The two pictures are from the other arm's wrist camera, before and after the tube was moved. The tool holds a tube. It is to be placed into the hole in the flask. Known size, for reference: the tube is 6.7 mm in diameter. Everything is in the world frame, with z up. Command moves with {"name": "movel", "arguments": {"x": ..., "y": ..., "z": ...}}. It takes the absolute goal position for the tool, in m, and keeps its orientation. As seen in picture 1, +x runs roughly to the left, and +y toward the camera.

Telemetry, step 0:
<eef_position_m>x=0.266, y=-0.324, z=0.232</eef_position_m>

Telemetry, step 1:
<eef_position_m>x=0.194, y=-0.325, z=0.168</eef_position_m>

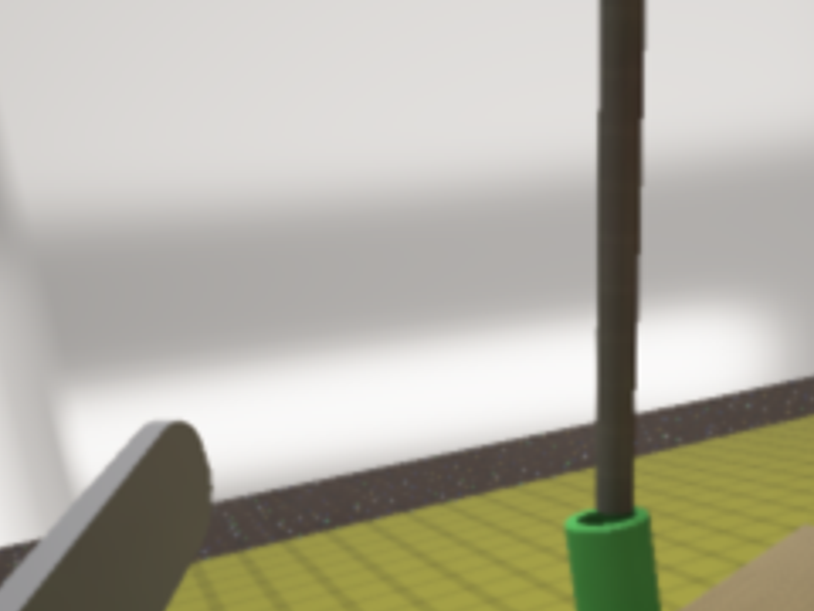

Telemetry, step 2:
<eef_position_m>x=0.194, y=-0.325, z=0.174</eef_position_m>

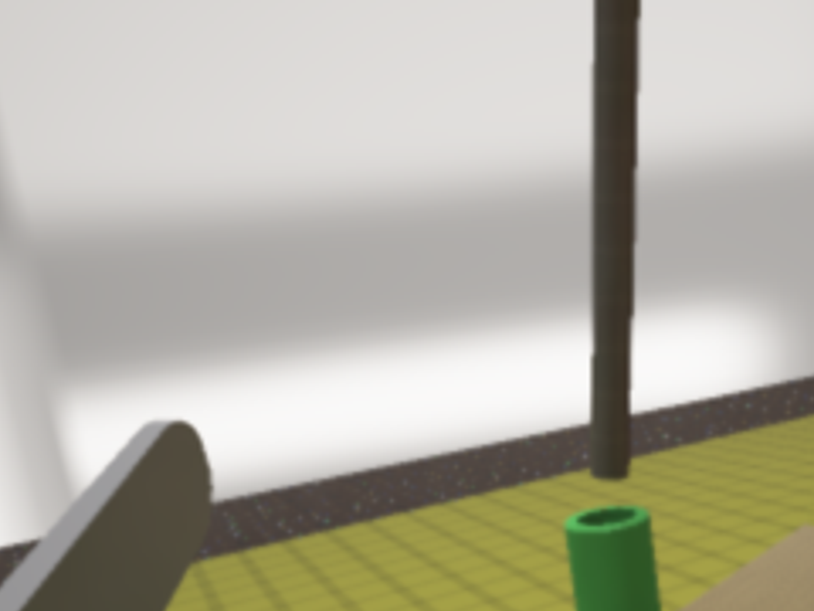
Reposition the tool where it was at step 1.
{"name": "movel", "arguments": {"x": 0.194, "y": -0.325, "z": 0.168}}
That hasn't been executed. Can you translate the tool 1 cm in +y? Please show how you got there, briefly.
Now at x=0.194, y=-0.325, z=0.174
Move by x=0.000, y=0.010, z=0.000
x: 0.194 + 0.000 = 0.194
y: -0.325 + 0.010 = -0.315
z: 0.174 + 0.000 = 0.174
Answer: {"name": "movel", "arguments": {"x": 0.194, "y": -0.315, "z": 0.174}}
